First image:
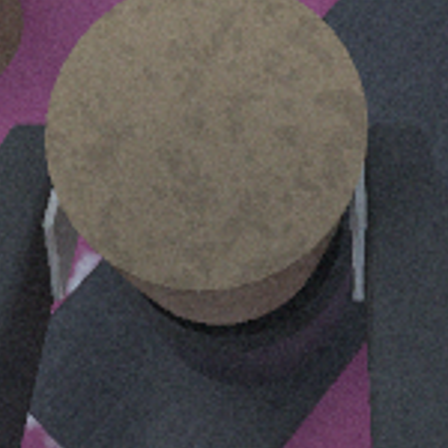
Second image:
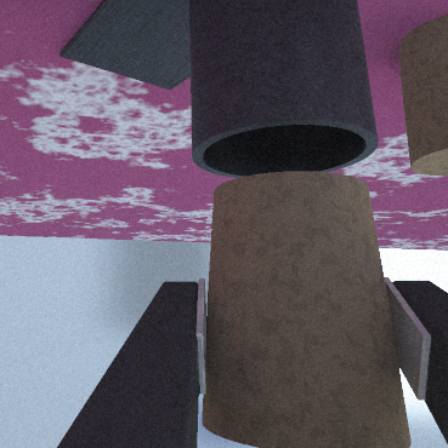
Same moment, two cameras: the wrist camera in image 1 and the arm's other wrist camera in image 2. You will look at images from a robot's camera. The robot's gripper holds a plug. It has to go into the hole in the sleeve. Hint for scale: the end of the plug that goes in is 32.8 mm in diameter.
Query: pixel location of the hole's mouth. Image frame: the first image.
[231, 217]

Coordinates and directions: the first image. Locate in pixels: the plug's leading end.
[223, 211]

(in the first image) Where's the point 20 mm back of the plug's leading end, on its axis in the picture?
[216, 176]

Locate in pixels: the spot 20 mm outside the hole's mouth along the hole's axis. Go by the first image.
[222, 184]

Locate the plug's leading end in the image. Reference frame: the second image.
[287, 192]

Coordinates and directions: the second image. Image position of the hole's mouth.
[281, 155]

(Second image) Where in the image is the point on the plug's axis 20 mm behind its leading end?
[293, 293]

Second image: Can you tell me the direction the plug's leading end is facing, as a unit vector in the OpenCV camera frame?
[0.03, -0.95, 0.30]

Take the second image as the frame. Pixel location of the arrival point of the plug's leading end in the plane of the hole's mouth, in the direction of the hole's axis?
[284, 153]

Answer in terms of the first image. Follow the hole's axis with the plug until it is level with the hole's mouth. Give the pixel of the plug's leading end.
[227, 224]

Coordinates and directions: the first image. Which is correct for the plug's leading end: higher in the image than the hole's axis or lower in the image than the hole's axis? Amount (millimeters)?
1 mm lower

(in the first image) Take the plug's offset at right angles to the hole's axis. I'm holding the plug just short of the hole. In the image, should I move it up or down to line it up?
up

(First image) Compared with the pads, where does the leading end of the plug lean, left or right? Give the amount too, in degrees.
2° left

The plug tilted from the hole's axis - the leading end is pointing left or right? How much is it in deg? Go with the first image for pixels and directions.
2° left

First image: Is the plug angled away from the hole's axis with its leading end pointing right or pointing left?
Left
